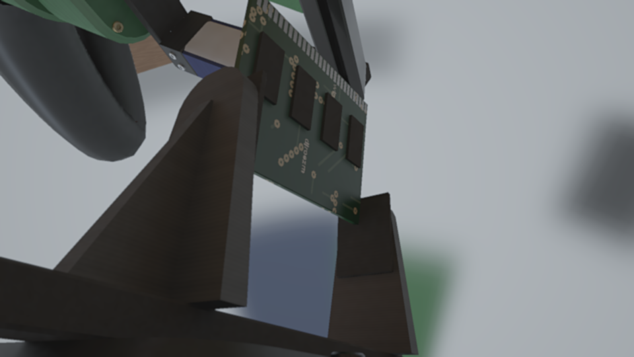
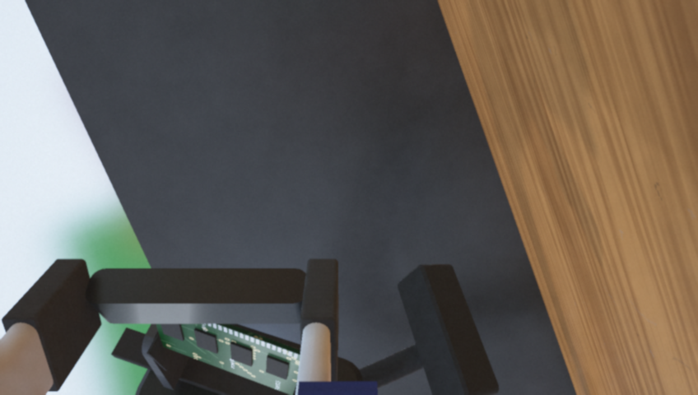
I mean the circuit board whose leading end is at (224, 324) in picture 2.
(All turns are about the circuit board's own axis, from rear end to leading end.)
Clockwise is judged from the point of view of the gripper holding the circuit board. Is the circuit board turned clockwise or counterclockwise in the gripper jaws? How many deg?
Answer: clockwise, 0.2 degrees
